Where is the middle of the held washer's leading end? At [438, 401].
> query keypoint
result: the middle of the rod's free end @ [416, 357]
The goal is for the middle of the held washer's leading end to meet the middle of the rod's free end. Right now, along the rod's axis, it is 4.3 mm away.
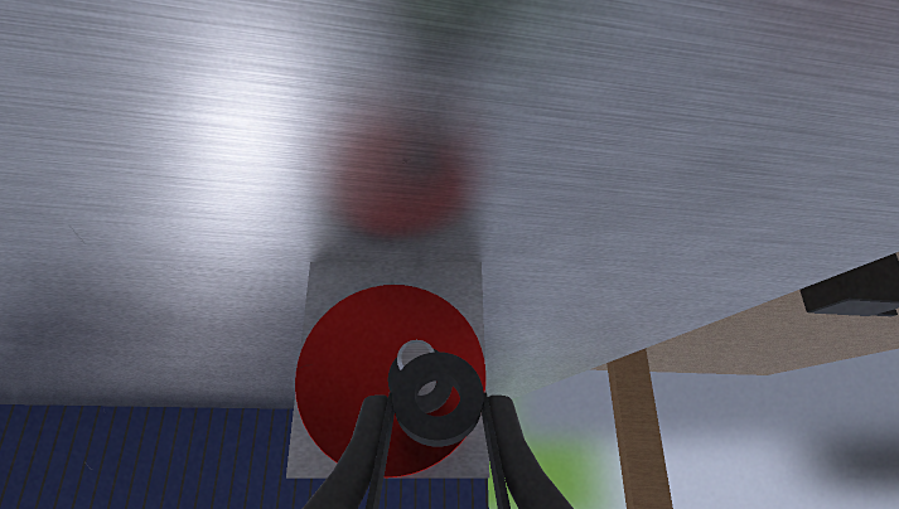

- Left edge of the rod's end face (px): [401, 357]
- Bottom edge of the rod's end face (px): [415, 372]
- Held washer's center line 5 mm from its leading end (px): [437, 394]
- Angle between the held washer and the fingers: 50°
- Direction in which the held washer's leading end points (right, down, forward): [0.02, 0.60, 0.80]
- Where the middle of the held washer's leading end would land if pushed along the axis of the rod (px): [438, 403]
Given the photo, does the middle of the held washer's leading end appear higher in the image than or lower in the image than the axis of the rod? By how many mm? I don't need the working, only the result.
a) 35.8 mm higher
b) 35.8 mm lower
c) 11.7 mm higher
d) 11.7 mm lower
d
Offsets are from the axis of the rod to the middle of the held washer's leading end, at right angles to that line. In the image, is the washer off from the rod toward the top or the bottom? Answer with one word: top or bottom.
bottom
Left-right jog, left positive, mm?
5.8 mm
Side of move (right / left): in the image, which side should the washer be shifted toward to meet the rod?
Left
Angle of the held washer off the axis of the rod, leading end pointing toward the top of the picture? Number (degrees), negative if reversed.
-14
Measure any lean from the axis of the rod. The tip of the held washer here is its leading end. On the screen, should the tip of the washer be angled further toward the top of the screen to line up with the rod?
Yes
